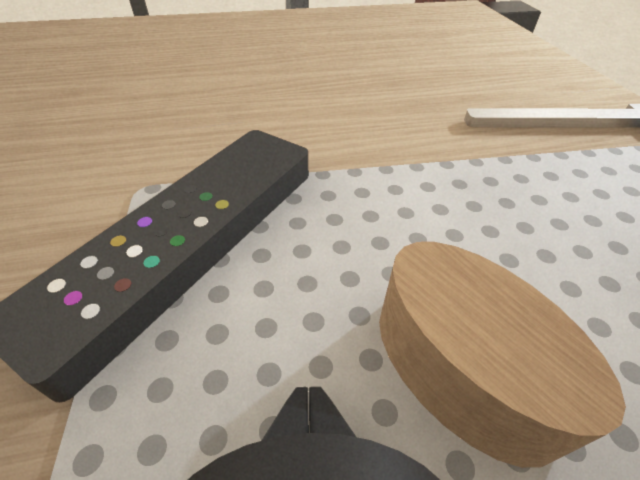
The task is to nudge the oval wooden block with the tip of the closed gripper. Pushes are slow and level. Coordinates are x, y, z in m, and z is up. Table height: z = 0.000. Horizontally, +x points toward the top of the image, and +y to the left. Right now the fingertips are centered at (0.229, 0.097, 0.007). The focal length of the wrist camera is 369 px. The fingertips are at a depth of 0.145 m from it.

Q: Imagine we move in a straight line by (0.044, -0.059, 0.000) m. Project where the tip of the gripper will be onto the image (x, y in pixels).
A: (434, 299)

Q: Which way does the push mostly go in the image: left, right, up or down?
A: right

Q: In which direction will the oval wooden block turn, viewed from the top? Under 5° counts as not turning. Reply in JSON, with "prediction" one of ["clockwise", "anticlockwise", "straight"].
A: {"prediction": "clockwise"}
